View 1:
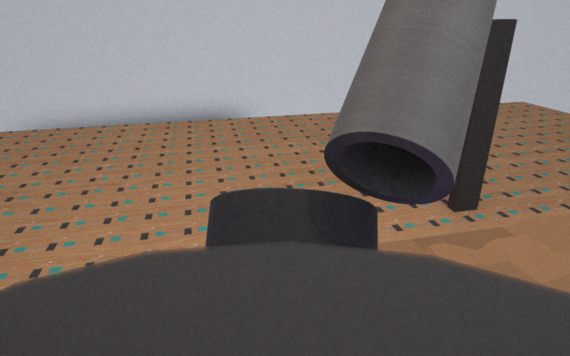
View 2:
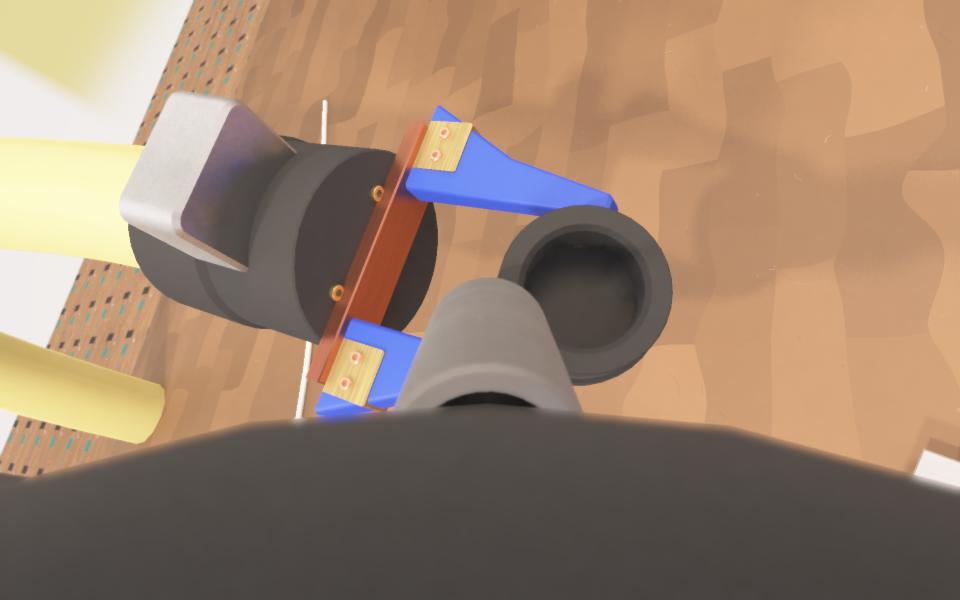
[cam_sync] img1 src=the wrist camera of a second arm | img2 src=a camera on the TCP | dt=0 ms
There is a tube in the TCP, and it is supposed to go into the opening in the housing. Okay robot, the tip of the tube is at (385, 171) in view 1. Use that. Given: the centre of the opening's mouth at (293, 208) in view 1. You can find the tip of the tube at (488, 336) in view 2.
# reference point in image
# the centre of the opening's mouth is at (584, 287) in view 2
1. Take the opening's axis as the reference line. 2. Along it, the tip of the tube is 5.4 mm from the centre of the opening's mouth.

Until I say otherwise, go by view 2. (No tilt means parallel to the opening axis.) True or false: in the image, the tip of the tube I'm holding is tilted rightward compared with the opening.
False
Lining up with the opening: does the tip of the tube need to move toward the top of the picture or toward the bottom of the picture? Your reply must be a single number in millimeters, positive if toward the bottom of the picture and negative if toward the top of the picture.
-12.3
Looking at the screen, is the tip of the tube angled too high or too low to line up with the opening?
Too high
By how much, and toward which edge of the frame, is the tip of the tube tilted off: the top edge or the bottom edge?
21° toward the top edge
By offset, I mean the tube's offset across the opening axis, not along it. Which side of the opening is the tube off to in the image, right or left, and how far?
Left, 23.0 mm
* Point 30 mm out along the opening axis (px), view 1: (298, 103)
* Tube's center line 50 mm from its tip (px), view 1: (435, 16)
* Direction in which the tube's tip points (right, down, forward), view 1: [-0.37, 0.84, -0.40]
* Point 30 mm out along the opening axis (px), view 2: (600, 258)
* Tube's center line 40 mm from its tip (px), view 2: (487, 393)
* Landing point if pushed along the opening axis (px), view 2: (489, 339)
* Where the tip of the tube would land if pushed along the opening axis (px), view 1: (385, 196)
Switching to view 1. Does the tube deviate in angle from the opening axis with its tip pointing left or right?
Left
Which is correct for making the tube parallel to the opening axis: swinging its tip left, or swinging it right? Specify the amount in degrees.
Right, 18 degrees
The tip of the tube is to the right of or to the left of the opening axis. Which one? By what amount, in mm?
Right, 21.2 mm
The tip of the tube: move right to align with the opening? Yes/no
No
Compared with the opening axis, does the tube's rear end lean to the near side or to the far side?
Far side
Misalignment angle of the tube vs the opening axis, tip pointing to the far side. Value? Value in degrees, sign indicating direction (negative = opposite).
-11
